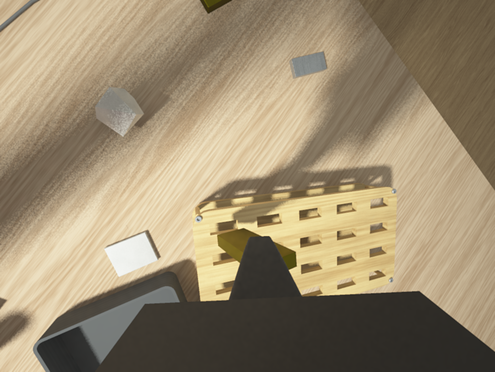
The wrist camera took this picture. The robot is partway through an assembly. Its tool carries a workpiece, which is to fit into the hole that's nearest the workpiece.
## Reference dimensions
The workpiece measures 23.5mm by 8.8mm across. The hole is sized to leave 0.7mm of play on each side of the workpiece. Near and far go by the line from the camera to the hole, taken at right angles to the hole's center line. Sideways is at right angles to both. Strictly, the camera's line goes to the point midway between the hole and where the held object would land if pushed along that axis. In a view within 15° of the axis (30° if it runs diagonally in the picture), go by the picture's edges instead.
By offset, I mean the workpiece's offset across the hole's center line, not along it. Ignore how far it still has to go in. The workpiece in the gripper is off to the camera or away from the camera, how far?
Away from the camera, 3 mm.

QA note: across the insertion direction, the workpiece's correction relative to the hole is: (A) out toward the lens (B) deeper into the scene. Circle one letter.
A

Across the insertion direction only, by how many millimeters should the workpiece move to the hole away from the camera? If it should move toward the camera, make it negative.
-3 mm

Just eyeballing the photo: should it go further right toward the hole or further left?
It should go further left.

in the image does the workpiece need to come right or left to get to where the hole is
left

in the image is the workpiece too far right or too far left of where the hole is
too far right

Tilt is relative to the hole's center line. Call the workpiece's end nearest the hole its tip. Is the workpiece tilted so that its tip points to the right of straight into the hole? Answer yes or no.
no

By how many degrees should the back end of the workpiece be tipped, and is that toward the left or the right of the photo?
15°, toward the left.
